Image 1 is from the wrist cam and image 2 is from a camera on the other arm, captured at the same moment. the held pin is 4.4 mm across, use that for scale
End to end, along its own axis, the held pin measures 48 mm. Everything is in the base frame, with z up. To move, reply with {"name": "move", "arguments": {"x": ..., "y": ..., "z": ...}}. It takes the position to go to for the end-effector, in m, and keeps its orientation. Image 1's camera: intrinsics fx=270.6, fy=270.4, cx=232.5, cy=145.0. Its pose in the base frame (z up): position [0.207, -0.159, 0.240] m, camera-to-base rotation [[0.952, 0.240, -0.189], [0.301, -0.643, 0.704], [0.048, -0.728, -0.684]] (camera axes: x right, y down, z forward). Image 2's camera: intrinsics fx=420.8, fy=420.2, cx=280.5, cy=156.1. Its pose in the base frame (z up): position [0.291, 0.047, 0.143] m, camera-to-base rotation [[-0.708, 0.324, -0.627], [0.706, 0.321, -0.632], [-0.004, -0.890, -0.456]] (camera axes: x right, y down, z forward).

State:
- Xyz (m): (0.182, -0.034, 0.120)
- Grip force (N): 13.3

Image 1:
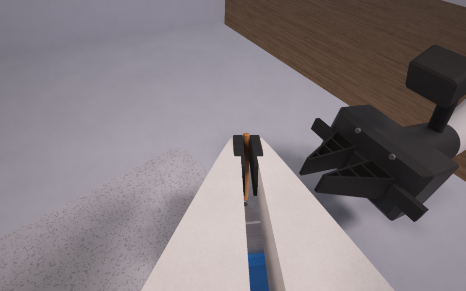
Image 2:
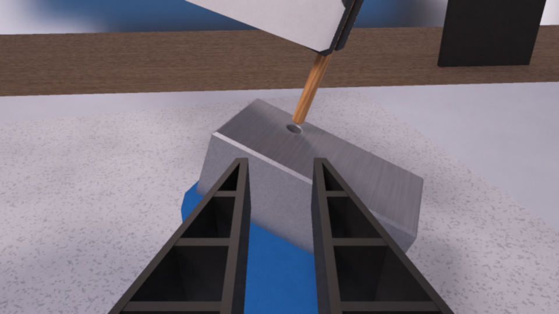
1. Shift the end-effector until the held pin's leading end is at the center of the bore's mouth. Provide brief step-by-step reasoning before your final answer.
Now at (0.182, -0.034, 0.120)
Move by (-0.001, -0.002, -0.003)
x: 0.182 - 0.001 = 0.181
y: -0.034 - 0.002 = -0.036
z: 0.120 - 0.003 = 0.117
Answer: {"name": "move", "arguments": {"x": 0.181, "y": -0.036, "z": 0.117}}
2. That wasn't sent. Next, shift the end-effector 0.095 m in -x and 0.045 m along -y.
{"name": "move", "arguments": {"x": 0.087, "y": -0.079, "z": 0.120}}
